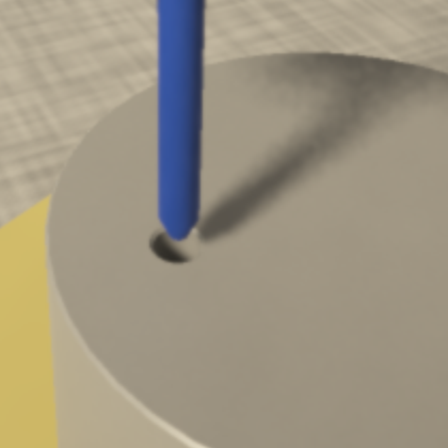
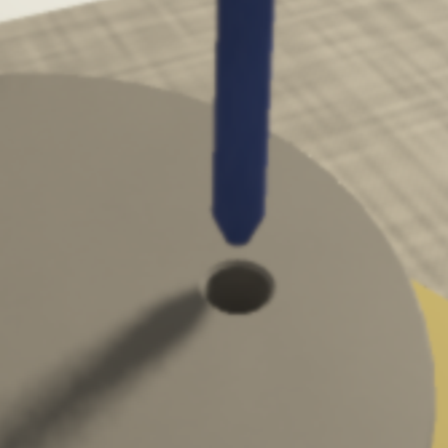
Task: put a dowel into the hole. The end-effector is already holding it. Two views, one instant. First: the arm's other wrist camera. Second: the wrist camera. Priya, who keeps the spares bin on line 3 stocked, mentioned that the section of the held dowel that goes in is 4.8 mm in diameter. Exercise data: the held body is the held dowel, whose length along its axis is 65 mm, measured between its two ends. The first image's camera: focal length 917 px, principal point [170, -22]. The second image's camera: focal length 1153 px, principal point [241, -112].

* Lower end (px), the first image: [178, 233]
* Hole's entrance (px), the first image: [177, 242]
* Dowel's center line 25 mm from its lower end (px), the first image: [180, 53]
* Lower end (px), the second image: [237, 237]
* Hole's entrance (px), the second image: [237, 286]
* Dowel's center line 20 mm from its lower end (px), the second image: [244, 41]
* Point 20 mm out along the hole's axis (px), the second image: [242, 99]
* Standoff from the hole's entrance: 3.5 mm
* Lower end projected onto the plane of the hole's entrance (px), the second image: [236, 268]
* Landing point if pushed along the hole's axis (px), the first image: [178, 256]
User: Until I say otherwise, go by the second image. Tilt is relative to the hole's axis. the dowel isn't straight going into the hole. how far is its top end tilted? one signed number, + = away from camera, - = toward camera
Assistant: +2.6°
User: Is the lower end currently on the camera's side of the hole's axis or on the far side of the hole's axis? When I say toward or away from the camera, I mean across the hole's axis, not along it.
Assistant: Far side
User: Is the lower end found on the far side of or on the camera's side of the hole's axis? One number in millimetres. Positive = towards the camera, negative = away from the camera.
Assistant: -2.2
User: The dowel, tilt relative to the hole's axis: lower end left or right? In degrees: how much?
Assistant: Left, 0.5°
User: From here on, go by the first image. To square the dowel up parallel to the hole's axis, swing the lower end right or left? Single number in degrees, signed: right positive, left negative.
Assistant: -0.5
